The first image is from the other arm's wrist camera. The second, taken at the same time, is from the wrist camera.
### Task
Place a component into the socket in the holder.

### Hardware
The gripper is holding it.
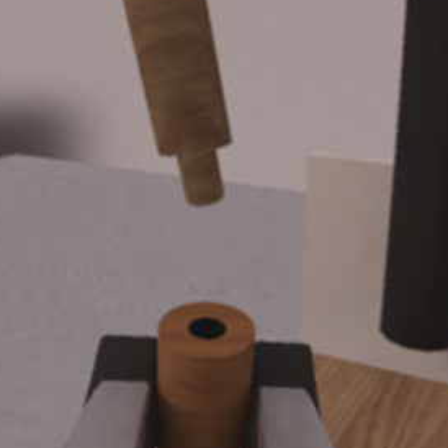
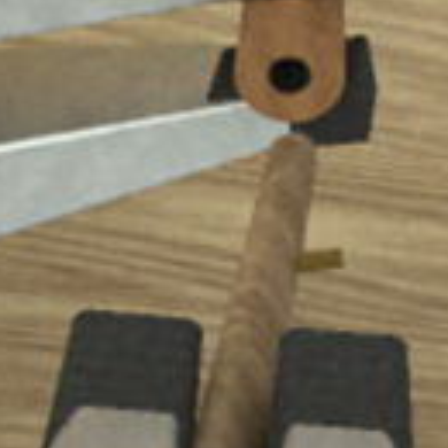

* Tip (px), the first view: (205, 198)
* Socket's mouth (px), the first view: (207, 328)
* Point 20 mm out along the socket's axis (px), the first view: (213, 196)
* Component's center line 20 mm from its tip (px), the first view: (173, 44)
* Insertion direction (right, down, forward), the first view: [-0.06, 0.90, 0.42]
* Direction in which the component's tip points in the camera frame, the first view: [0.16, 0.89, 0.43]
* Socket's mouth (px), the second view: (289, 75)
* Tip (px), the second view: (294, 153)
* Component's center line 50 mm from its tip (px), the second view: (246, 380)
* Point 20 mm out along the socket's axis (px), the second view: (283, 167)
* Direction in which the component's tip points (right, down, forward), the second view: [0.06, -0.27, 0.96]
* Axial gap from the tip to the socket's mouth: 19.1 mm
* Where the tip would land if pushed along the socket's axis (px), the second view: (299, 66)
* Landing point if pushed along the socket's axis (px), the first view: (200, 322)
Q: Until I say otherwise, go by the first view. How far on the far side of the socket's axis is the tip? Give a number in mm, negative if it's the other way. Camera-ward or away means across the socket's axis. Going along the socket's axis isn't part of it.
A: +1.5
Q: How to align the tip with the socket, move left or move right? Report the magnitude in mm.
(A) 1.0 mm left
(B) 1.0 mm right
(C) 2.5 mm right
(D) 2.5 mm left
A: B
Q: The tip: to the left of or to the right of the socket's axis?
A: Left
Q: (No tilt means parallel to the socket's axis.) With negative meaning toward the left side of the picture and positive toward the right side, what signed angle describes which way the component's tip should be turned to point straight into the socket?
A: -13.0°
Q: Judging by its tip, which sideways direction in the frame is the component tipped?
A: Right
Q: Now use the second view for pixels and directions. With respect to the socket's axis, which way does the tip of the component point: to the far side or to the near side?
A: Far side
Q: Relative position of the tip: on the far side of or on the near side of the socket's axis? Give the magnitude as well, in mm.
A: Near side, 1.4 mm
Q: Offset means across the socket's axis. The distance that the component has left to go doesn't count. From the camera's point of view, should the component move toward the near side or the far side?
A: Toward the far side.
